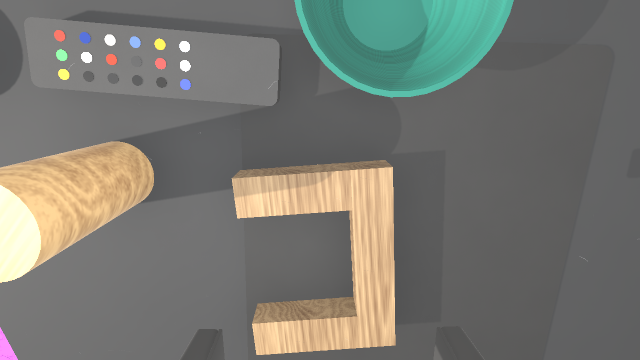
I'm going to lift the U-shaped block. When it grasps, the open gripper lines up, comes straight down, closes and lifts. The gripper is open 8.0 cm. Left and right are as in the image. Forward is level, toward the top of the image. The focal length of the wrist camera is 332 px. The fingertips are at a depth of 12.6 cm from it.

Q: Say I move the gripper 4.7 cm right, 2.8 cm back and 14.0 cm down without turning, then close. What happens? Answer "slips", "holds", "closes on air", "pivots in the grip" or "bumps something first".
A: holds
